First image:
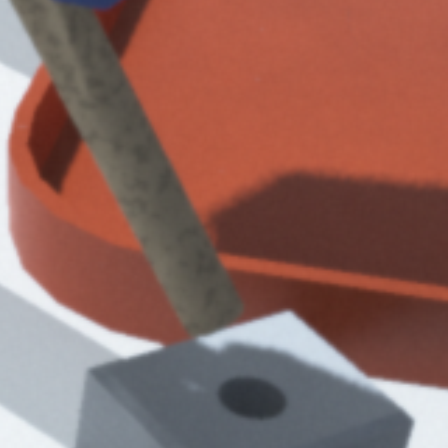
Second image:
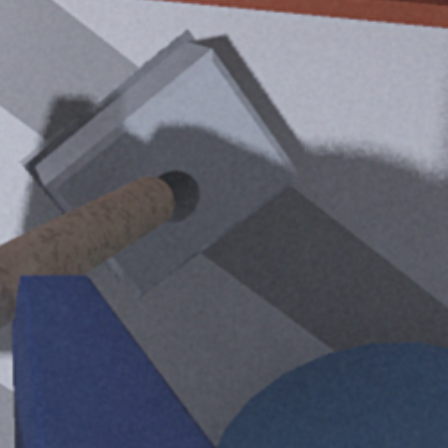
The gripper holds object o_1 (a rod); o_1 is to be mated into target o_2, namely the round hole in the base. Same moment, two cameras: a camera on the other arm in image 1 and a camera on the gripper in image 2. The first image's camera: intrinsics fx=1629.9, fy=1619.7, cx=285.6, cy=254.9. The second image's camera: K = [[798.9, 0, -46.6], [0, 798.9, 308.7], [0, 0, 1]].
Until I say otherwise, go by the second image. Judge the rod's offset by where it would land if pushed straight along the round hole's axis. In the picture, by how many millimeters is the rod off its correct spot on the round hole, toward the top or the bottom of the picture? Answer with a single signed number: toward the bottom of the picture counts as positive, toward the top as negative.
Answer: -1 mm
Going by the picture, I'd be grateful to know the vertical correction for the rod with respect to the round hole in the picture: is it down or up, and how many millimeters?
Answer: Down, 1 mm
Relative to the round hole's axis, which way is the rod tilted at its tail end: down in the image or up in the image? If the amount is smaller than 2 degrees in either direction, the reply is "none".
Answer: none
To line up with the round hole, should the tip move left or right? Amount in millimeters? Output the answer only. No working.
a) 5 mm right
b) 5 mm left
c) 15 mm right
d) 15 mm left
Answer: a
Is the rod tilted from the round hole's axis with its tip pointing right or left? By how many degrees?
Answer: 33 degrees right
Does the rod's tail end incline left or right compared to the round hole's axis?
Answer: left
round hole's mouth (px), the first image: [252, 397]
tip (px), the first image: [214, 318]
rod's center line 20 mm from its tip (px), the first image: [127, 150]
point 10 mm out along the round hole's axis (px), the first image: [269, 317]
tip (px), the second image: [149, 202]
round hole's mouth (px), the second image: [173, 197]
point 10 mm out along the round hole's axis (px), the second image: [195, 217]
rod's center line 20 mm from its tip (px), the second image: [81, 239]
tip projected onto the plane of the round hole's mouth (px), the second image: [134, 186]
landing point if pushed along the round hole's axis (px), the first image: [202, 380]
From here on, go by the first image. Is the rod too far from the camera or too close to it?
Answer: Too far from the camera, by 1 mm.
